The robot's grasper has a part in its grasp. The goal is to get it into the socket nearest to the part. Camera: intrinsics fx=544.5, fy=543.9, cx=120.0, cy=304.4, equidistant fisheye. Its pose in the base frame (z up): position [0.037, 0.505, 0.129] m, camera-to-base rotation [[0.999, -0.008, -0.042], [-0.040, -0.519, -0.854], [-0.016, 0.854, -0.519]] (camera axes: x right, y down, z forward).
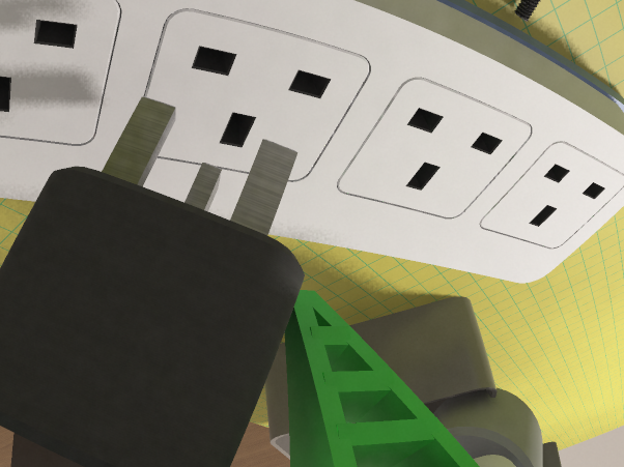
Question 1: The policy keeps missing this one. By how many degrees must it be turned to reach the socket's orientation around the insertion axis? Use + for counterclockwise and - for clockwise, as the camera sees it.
-11°
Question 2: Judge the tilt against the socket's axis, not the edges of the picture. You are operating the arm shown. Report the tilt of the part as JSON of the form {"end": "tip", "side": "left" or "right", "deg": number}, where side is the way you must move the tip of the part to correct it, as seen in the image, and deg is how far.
{"end": "tip", "side": "left", "deg": 28}
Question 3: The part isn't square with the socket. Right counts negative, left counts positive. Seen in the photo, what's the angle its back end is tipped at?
28°
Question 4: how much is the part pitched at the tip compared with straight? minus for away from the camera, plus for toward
+10°
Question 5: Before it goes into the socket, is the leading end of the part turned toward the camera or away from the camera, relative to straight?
toward
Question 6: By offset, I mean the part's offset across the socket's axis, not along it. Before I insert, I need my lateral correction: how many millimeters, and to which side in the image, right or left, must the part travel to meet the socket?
8.7 mm, right
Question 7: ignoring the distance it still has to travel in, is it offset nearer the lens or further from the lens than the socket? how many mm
nearer the lens, 6.6 mm
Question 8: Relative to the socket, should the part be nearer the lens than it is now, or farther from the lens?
Farther
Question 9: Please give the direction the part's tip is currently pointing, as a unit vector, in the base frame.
[0.41, 0.27, -0.87]
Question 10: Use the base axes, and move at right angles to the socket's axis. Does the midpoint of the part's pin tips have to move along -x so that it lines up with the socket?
no
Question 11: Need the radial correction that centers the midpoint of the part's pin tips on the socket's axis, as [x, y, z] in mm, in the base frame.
[10.1, -4.2, 0.0]
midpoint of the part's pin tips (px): (214, 154)
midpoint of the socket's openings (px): (248, 105)
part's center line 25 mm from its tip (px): (162, 270)
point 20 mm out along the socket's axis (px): (262, 168)
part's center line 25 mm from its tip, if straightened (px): (228, 262)
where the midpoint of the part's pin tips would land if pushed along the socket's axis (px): (204, 89)
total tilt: 29°
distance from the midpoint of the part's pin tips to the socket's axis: 10.9 mm
